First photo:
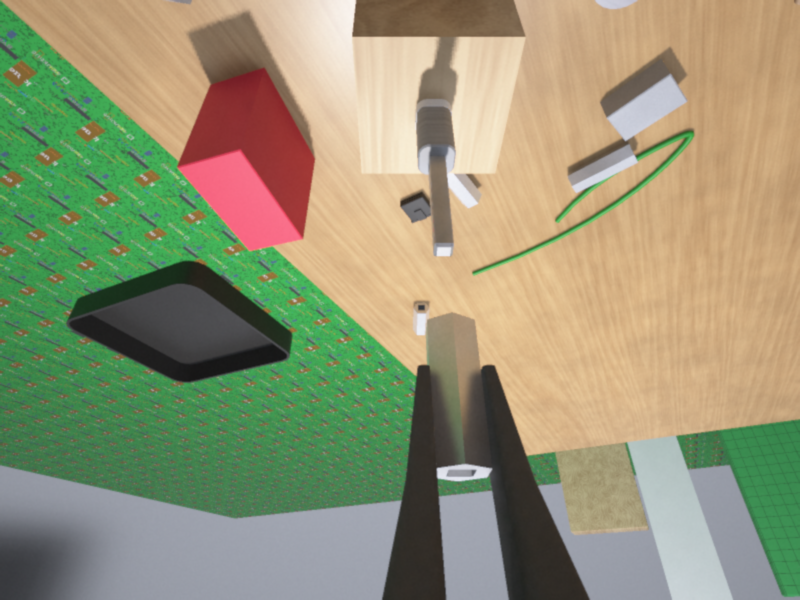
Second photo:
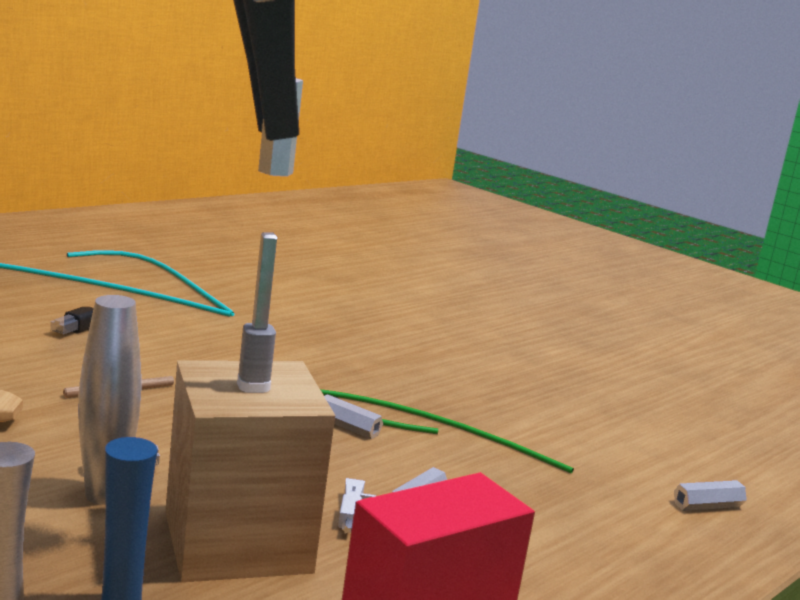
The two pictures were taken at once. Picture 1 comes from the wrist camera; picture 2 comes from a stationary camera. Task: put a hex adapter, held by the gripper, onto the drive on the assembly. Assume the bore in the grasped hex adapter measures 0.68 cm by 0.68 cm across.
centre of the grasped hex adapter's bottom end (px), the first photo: [449, 325]
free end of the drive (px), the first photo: [443, 251]
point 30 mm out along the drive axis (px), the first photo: [450, 331]
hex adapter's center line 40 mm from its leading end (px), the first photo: [460, 468]
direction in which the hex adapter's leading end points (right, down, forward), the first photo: [0.00, -0.82, 0.58]
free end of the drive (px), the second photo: [269, 233]
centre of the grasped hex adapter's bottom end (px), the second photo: [275, 172]
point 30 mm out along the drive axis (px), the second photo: [276, 168]
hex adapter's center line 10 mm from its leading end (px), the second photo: [277, 150]
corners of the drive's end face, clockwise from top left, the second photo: [262, 231], [273, 232], [276, 235], [264, 235]
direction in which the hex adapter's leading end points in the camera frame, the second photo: [-0.14, 0.94, 0.30]
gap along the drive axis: 28.0 mm
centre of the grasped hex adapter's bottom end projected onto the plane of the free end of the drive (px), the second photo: [269, 233]
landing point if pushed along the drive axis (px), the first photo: [443, 251]
